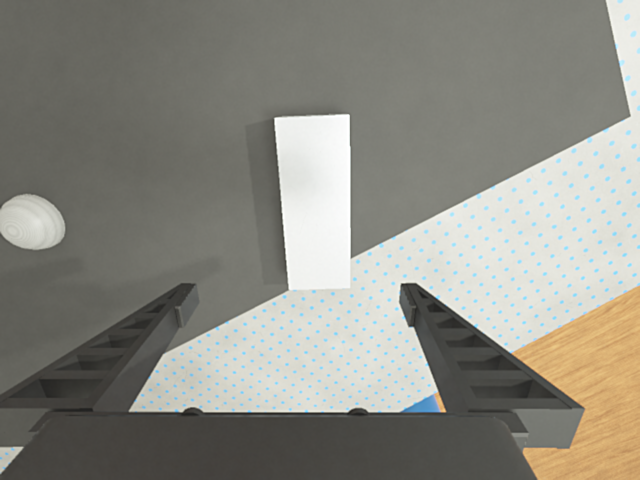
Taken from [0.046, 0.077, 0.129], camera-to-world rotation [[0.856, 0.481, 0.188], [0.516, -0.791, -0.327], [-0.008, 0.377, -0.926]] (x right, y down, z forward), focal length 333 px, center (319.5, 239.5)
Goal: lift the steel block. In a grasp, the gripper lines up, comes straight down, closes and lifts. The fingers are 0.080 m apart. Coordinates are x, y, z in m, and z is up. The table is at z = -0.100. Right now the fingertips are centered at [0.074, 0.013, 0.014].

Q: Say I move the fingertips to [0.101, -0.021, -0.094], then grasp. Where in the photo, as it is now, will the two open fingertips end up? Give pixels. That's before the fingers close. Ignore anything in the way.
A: [263, 266] and [370, 266]

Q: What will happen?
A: It swings in the fingers, since they grip too far from its center of mass.

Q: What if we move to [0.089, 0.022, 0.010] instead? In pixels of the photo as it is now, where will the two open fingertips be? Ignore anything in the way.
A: [244, 286] and [439, 285]

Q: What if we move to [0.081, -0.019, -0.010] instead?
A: [203, 319] and [363, 319]
